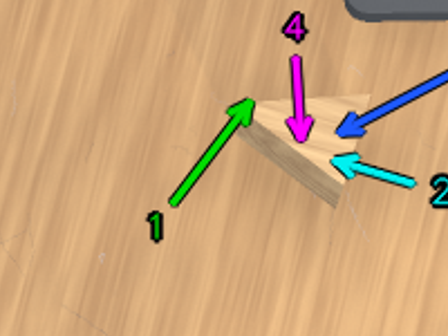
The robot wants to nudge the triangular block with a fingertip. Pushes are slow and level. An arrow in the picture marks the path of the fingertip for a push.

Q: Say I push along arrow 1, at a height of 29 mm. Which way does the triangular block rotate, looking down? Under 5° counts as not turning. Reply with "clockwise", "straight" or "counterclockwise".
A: clockwise

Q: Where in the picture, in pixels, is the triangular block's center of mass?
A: (313, 143)

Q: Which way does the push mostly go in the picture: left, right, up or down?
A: up

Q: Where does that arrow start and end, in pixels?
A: From (173, 202) to (249, 103)
